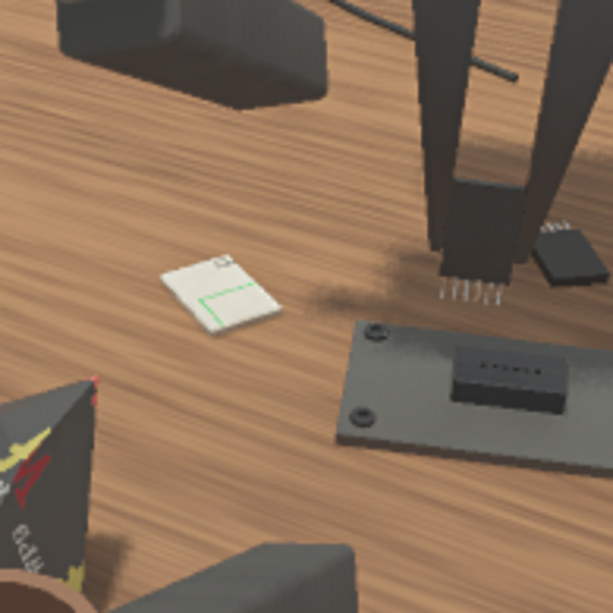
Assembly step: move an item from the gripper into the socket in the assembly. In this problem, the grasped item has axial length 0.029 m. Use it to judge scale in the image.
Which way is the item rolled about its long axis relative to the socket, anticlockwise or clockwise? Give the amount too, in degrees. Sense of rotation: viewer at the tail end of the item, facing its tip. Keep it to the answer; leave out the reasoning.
0°
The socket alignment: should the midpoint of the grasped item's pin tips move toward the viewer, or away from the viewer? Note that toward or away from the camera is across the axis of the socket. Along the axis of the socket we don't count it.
toward
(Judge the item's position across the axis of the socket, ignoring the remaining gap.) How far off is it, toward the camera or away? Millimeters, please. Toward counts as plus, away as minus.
-7.5 mm
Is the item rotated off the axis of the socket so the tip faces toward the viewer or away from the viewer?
toward
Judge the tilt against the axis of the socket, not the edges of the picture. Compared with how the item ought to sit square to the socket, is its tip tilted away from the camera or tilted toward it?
Toward it
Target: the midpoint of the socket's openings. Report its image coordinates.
(510, 368)
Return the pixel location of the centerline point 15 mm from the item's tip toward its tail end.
(480, 240)
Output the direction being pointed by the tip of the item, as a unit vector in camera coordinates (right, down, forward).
[-0.10, 0.90, 0.43]
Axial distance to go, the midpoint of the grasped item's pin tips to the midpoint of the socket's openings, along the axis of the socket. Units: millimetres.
11.6 mm
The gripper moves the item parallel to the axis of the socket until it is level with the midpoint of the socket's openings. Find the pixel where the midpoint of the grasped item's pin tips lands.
(464, 340)
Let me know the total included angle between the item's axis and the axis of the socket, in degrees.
12
